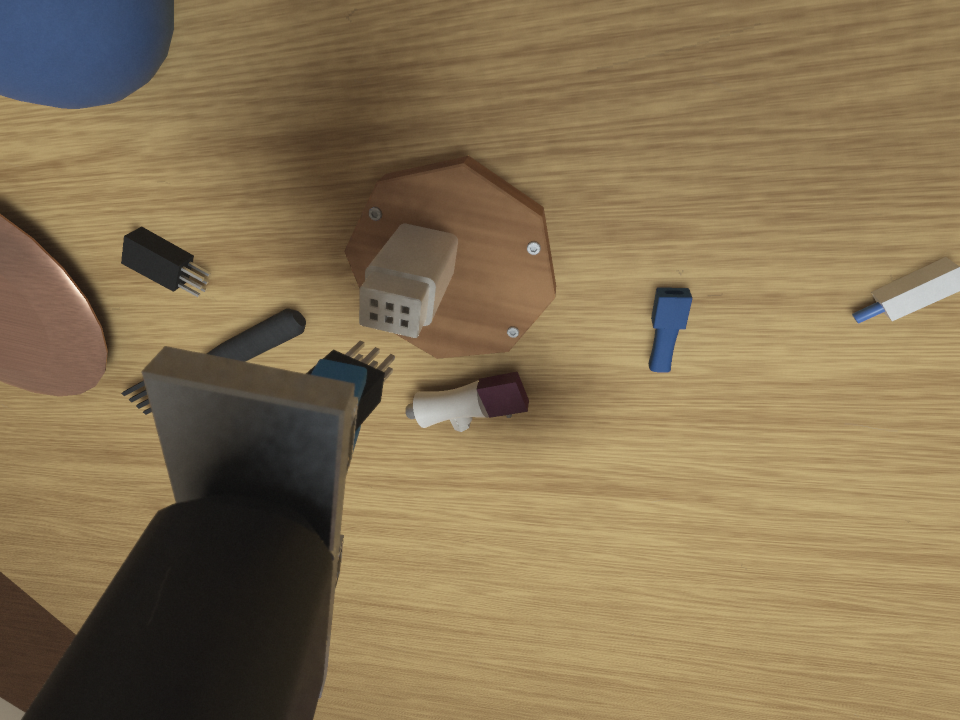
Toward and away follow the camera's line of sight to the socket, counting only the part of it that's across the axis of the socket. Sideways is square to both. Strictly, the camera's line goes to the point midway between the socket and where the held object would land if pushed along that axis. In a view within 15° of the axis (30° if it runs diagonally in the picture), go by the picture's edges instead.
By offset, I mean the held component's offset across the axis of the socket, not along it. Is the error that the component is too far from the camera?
Yes

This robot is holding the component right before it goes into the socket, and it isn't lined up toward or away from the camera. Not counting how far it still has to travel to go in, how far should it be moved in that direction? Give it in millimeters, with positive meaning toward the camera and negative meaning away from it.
+4 mm

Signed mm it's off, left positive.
-3 mm

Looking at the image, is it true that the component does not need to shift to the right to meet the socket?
Yes

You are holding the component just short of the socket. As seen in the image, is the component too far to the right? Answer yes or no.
Yes

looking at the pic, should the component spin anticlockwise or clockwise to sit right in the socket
anticlockwise

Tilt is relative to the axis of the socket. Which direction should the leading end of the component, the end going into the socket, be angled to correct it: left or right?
left

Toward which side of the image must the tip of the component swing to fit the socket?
Left

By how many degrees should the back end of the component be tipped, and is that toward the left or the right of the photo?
11°, toward the right.
